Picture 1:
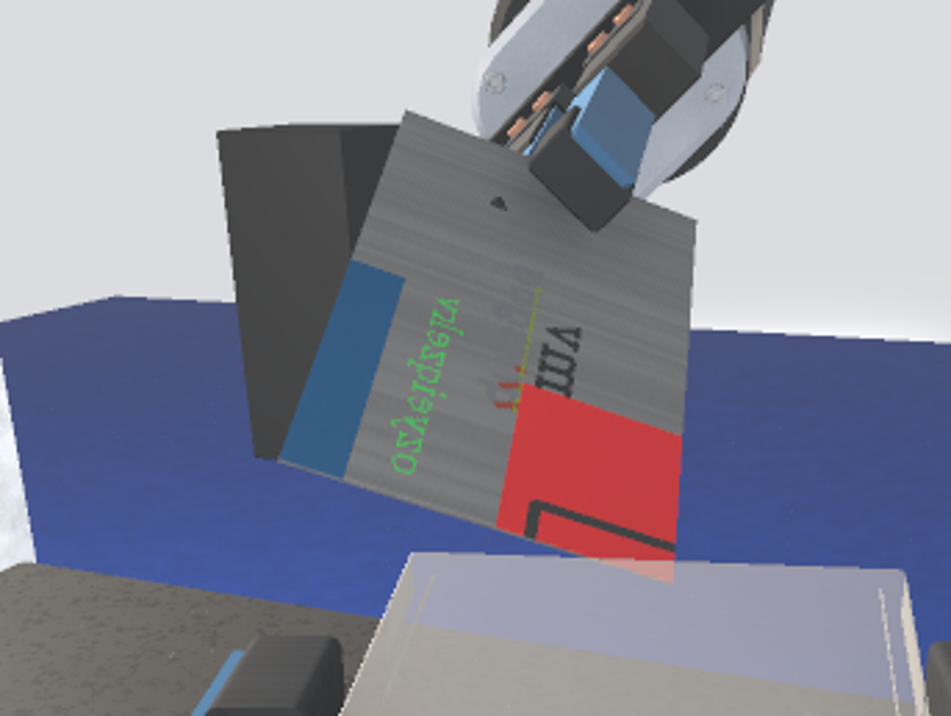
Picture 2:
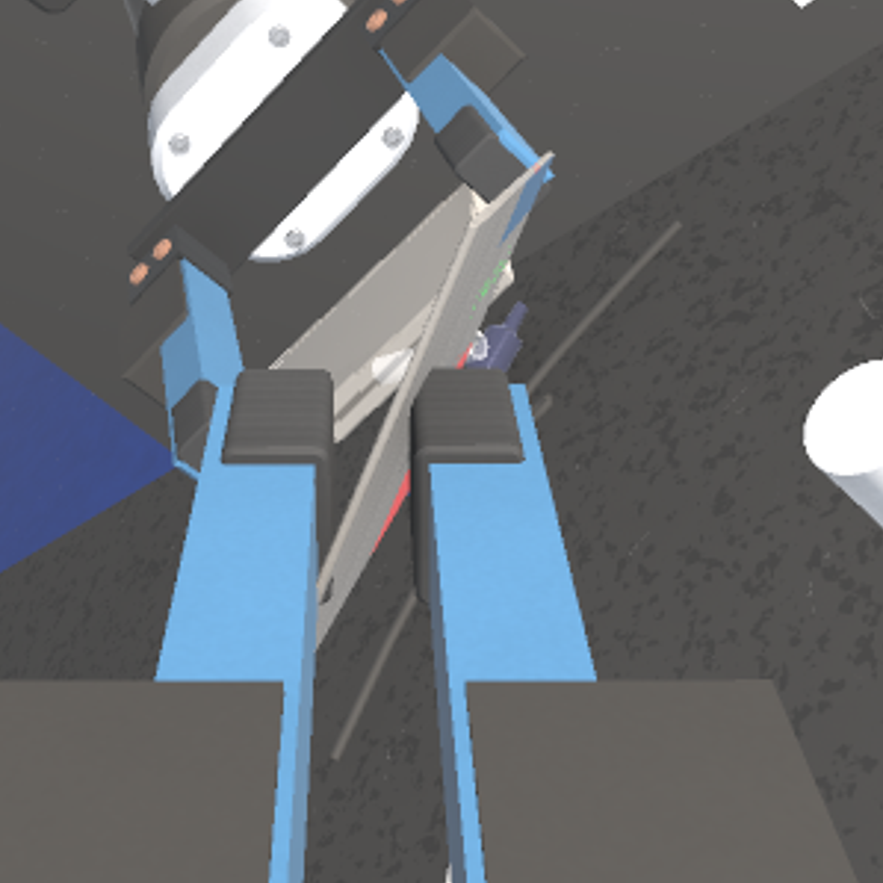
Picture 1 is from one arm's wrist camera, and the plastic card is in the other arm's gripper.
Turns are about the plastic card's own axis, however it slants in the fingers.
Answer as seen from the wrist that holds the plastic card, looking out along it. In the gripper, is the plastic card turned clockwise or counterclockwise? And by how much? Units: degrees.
Clockwise, 23°
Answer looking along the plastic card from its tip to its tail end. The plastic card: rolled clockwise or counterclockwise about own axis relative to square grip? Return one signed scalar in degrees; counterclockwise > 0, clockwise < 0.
23
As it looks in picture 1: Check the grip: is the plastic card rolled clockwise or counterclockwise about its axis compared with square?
Counterclockwise
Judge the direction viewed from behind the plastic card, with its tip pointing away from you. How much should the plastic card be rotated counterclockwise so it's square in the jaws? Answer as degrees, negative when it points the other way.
23
